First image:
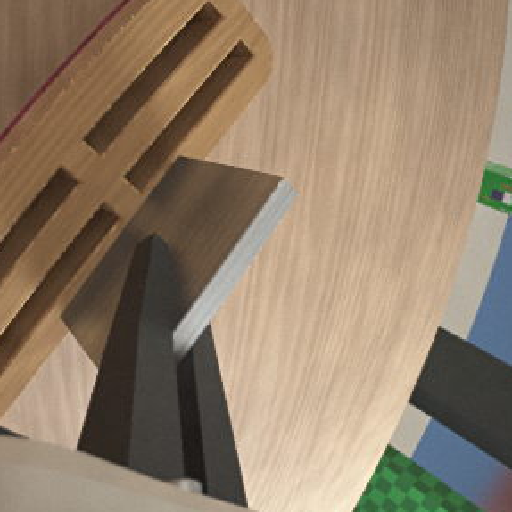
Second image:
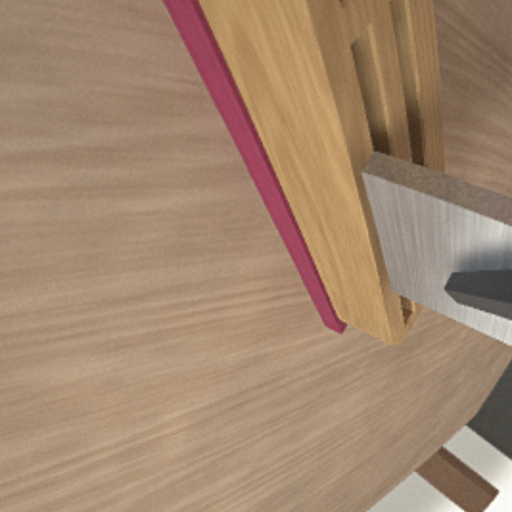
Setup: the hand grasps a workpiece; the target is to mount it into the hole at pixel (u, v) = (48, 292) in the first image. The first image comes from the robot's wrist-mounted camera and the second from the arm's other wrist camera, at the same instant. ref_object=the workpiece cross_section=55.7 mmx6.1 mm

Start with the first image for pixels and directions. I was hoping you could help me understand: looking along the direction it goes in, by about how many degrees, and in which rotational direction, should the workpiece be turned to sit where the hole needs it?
2.1° clockwise
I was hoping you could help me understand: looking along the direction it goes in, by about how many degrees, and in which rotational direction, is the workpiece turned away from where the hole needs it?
2.1° counterclockwise
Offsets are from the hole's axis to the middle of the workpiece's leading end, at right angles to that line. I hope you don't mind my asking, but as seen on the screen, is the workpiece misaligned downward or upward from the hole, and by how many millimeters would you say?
Upward, 12.3 mm
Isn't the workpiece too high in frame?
Yes
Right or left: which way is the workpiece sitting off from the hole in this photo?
right
